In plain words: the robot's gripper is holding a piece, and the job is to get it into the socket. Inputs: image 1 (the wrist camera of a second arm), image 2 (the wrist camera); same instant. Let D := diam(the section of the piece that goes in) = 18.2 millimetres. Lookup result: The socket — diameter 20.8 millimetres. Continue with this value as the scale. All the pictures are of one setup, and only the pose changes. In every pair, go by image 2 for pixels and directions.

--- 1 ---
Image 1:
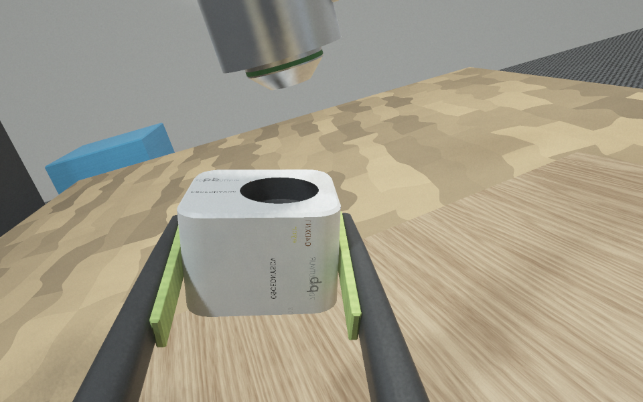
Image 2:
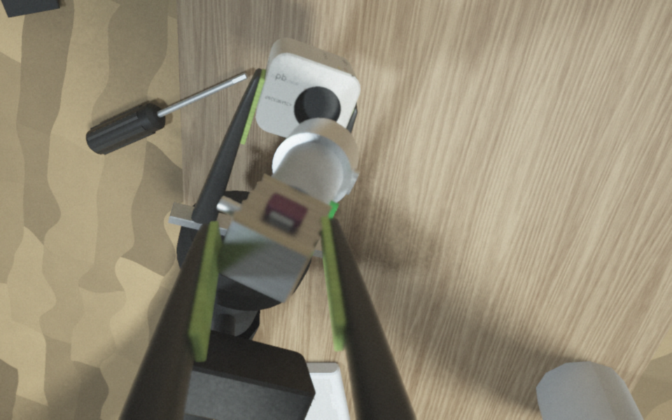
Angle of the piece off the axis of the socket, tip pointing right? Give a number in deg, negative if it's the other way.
15.3
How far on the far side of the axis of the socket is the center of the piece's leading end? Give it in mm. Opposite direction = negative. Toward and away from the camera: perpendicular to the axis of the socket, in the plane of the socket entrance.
5.3
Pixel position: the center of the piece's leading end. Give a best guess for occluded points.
[325, 148]

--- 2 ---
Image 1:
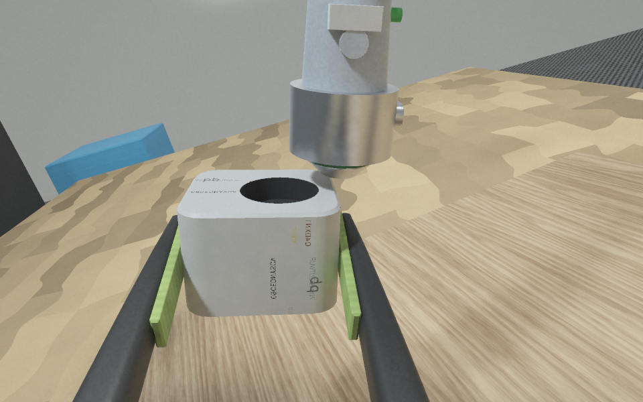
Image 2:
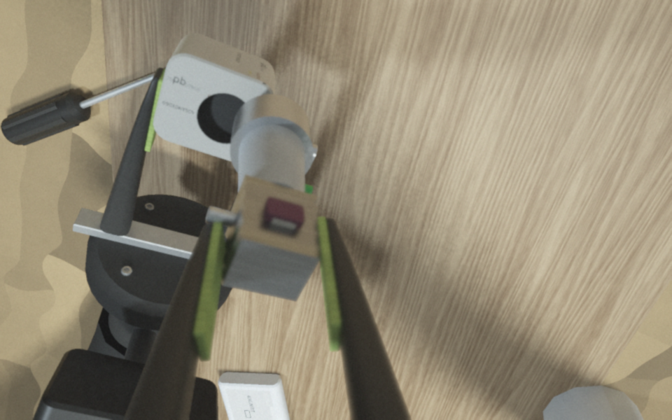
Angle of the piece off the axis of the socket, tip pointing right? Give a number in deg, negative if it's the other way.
-0.4
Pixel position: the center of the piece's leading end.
[272, 121]

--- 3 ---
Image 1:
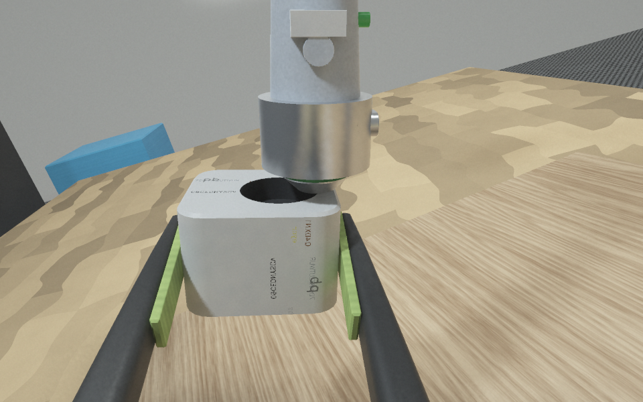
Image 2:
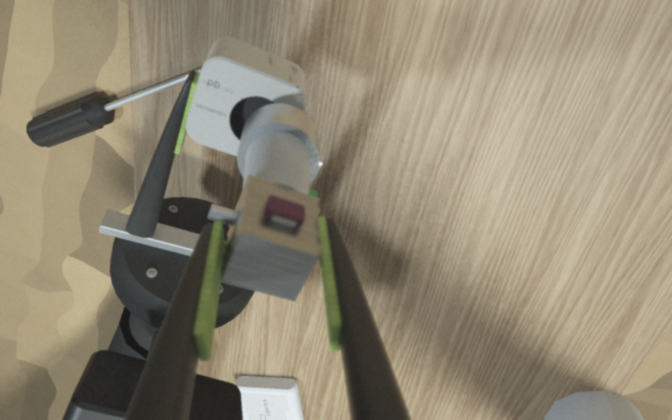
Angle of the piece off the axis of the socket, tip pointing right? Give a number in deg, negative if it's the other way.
1.4
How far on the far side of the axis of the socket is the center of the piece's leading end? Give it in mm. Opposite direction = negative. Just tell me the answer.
2.7
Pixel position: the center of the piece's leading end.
[281, 132]
